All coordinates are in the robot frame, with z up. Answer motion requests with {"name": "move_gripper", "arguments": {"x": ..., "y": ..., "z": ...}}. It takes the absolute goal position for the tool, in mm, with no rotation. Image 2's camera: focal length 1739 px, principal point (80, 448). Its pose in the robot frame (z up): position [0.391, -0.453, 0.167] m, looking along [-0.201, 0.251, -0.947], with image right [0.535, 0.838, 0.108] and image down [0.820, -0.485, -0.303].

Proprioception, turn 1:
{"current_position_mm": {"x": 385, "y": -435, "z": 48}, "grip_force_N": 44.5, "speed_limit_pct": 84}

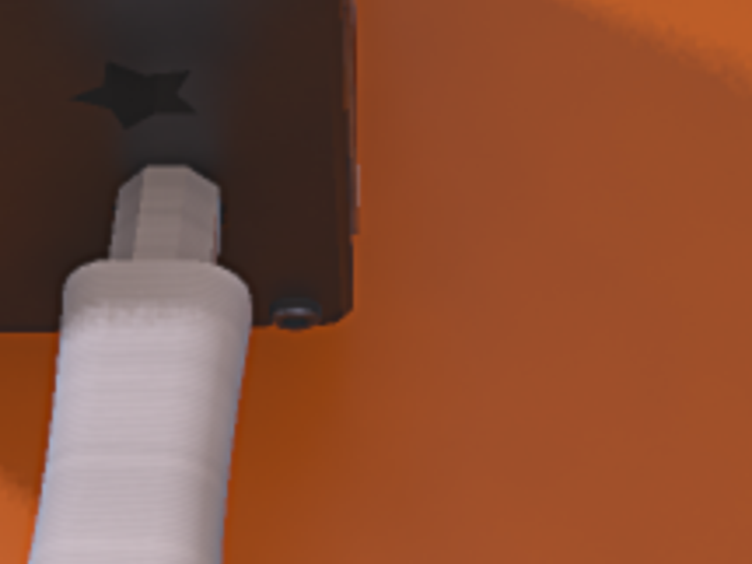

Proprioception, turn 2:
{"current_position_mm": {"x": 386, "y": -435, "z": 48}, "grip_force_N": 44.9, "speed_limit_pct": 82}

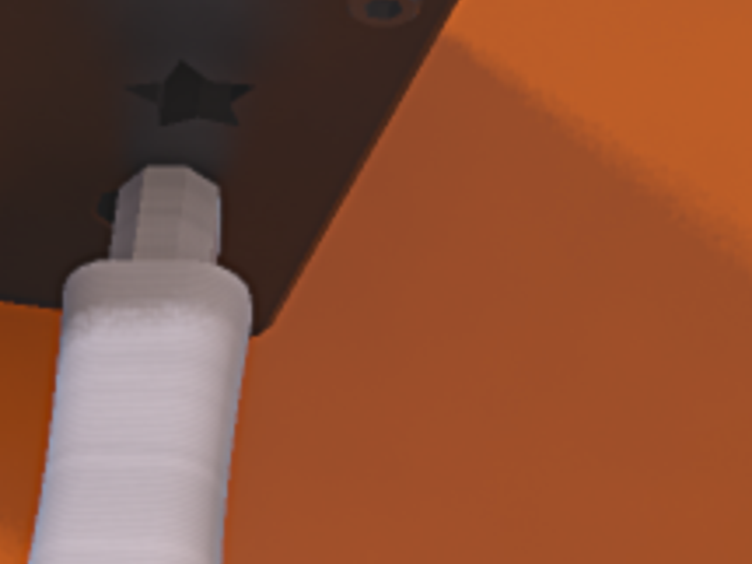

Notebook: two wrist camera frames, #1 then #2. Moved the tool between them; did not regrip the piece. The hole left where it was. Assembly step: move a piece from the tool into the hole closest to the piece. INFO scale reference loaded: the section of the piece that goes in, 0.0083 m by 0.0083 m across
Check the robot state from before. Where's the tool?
{"x": 386, "y": -435, "z": 48}

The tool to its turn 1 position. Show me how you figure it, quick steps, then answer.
Now at {"x": 386, "y": -435, "z": 48}
Move by {"x": -1, "y": 0, "z": 0}
x: 386 - 1 = 385
y: -435 + 0 = -435
z: 48 + 0 = 48
So: {"name": "move_gripper", "arguments": {"x": 385, "y": -435, "z": 48}}

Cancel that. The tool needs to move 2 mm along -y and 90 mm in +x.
{"name": "move_gripper", "arguments": {"x": 476, "y": -437, "z": 48}}

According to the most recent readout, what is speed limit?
82%
